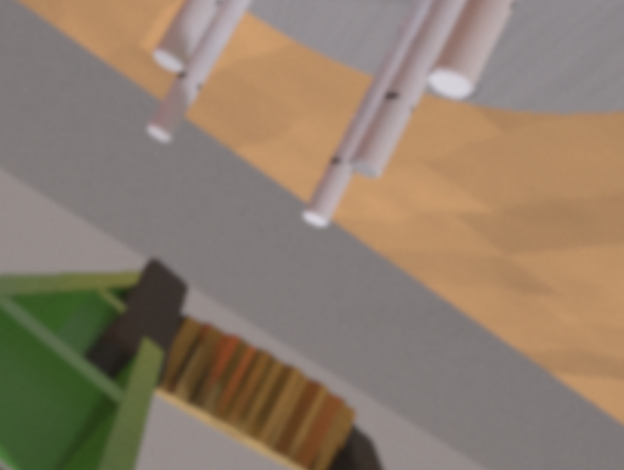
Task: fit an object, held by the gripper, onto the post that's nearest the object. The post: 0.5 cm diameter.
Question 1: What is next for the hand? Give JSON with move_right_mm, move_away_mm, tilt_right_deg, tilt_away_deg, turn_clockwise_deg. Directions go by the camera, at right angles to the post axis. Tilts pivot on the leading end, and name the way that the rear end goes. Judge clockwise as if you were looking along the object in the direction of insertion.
{"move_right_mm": 0.4, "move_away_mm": 0.1, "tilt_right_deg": 1, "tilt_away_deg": 0, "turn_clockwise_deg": 0}

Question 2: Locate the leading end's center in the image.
[260, 364]

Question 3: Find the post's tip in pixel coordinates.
[363, 170]

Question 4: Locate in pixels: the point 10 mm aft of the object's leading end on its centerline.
[226, 429]

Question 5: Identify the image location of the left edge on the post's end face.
[348, 162]

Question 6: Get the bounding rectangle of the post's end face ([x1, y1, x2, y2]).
[348, 160, 379, 179]

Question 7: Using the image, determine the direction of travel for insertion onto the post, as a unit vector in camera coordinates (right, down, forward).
[0.46, -0.86, 0.21]

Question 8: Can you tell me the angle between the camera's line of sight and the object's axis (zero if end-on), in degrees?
83°

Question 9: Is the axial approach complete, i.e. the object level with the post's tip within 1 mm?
No

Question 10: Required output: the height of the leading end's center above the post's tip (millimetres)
32.5 mm

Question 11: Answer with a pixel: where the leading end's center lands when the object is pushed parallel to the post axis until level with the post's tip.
[361, 168]
